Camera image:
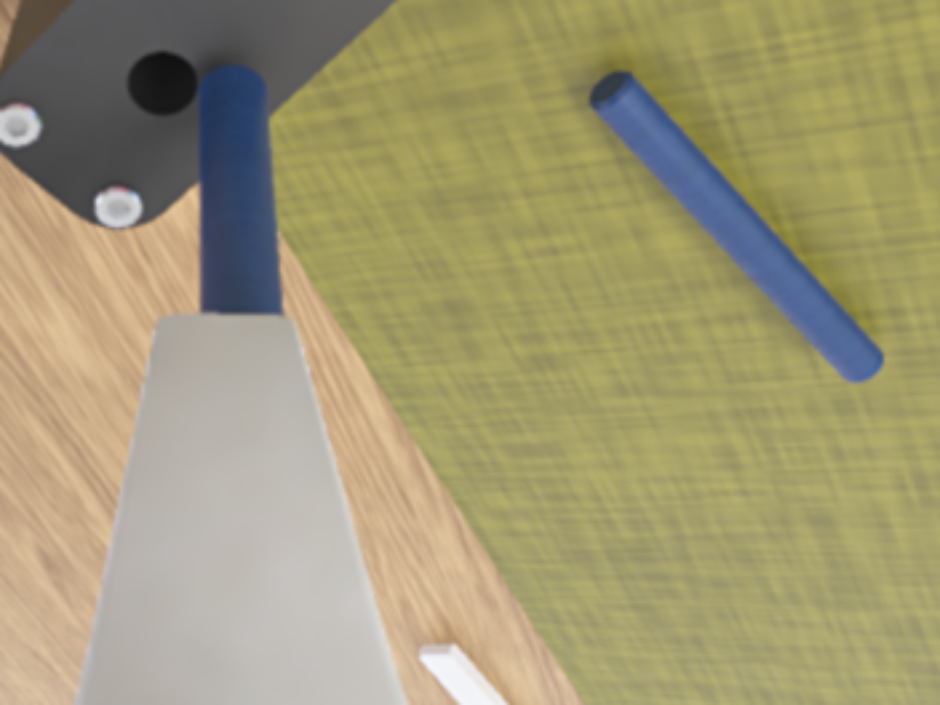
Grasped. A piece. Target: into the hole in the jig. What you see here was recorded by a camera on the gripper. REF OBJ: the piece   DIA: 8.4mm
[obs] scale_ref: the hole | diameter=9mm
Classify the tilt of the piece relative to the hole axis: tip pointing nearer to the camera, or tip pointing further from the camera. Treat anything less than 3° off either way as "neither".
Nearer
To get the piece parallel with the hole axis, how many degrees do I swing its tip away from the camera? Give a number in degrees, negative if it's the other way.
7
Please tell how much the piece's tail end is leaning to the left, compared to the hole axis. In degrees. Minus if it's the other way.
0
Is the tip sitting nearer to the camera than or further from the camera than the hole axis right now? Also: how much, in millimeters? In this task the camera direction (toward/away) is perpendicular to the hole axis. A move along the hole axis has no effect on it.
0 mm
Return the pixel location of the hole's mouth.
(162, 83)
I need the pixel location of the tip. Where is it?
(233, 91)
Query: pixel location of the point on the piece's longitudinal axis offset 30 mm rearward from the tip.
(238, 241)
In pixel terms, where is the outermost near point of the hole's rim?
(162, 50)
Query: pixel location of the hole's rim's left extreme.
(126, 83)
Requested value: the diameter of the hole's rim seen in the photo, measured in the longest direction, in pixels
71 px
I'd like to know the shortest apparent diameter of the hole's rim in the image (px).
65 px
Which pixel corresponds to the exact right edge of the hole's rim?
(198, 83)
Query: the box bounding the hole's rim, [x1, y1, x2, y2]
[127, 51, 198, 115]
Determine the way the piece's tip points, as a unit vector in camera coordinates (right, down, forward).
[0.03, -0.57, 0.82]
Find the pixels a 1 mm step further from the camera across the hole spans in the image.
7.3
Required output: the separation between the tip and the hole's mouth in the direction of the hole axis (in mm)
3 mm
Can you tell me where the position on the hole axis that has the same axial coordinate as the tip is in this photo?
(161, 93)
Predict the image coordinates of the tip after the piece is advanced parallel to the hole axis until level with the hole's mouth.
(232, 81)
